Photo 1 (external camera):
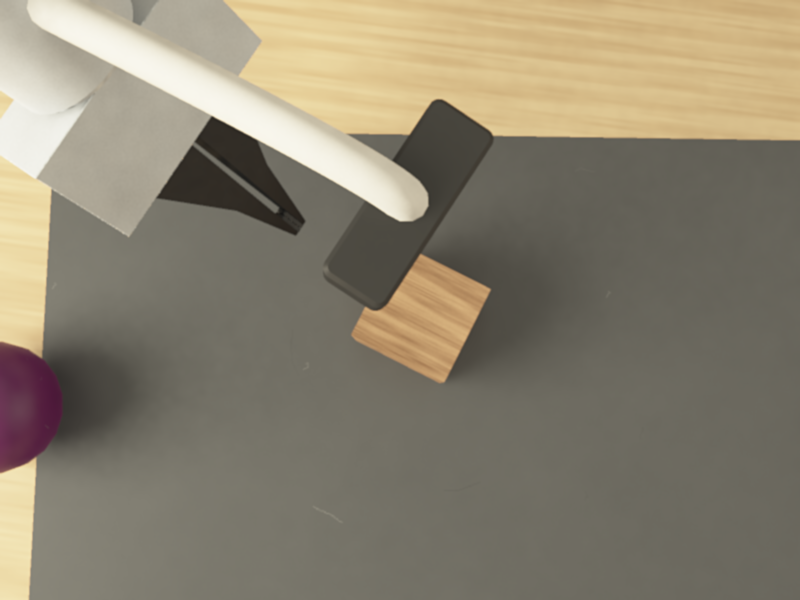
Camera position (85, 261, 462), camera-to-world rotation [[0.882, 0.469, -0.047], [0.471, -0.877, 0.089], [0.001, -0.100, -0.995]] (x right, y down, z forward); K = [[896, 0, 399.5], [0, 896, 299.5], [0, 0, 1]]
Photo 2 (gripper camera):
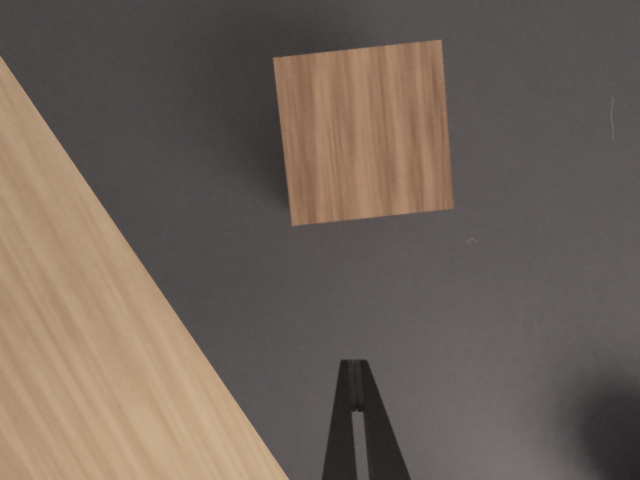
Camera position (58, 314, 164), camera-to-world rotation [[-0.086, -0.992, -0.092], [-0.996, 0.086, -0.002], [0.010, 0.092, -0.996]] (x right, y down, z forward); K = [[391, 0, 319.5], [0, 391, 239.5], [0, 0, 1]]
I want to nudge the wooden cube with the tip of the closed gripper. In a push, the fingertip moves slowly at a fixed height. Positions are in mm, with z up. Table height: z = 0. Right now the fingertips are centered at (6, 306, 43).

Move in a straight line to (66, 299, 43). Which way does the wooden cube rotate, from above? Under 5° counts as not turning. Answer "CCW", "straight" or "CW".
straight

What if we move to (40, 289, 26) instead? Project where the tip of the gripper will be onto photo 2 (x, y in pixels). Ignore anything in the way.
(389, 249)

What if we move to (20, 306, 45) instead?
(350, 322)

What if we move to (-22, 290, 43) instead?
(411, 441)

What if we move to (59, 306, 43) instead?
(339, 199)

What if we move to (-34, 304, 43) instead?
(370, 478)
